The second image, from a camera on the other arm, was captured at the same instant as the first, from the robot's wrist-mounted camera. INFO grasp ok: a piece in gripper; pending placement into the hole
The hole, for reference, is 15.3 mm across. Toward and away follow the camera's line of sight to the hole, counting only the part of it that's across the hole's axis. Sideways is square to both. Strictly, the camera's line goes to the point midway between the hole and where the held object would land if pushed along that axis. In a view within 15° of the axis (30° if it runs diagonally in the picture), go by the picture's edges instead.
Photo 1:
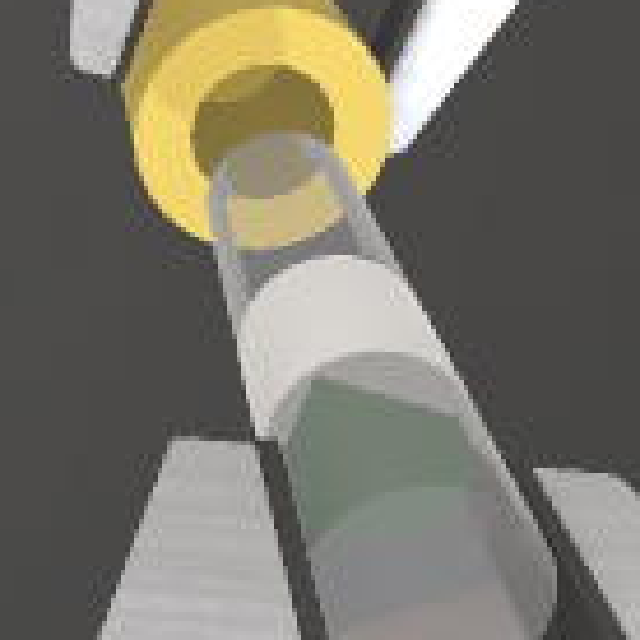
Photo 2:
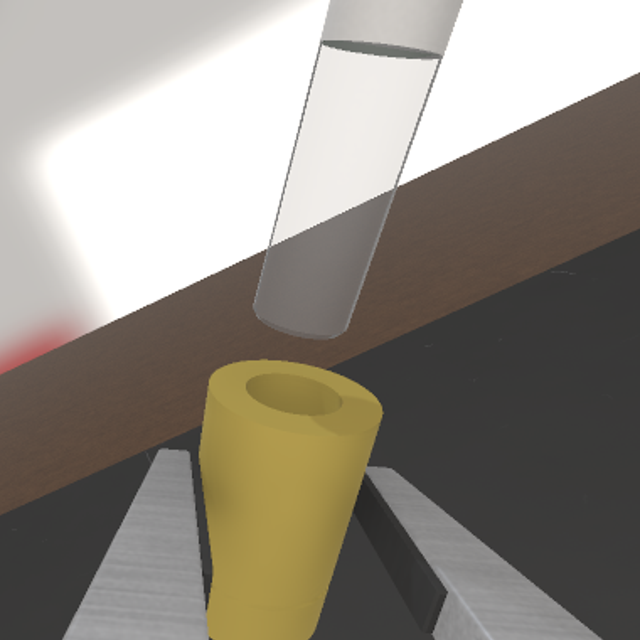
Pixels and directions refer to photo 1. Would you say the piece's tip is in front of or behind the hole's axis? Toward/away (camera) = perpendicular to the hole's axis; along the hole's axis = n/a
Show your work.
Photo 1: leading end at (278, 198), hole at (262, 133)
Photo 2: leading end at (297, 321), hole at (293, 392)
Let g be the gap along the axis, d the offset away from photo 1's camera, and s the offset to the right in photo 1
s ≈ -1.1 mm
In photo 1 it looks 6.6 mm out along the axis: 0.38 g + 0.93 d + 0.01 s = 6.6
In photo 2 it looks 11.0 mm out along the axis: 0.91 g + 0.21 d - 0.34 s = 11.0
Solving: g = 11.1 mm, d = 2.6 mm
=> Behind
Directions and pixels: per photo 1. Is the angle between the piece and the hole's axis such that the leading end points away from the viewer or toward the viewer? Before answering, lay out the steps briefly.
If it were straight, the piece would be seen about 25° from end-on
It's seen about 20° from end-on
Its rear end leans 25 - 20 = 5° toward the viewer, so its leading end points away from the viewer
=> Away
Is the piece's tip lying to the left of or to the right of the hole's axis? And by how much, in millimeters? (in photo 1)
Left, 1.1 mm
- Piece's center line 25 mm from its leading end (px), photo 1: (312, 290)
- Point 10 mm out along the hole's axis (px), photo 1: (277, 167)
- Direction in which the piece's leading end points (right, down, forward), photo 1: [0.07, -0.41, 0.91]
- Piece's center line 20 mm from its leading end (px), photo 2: (338, 186)
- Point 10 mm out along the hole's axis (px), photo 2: (306, 334)
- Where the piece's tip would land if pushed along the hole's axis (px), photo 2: (284, 385)
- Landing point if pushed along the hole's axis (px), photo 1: (261, 158)
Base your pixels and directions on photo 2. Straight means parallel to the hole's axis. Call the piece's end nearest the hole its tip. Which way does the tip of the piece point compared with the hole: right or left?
Left
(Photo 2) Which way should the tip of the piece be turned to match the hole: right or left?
Right
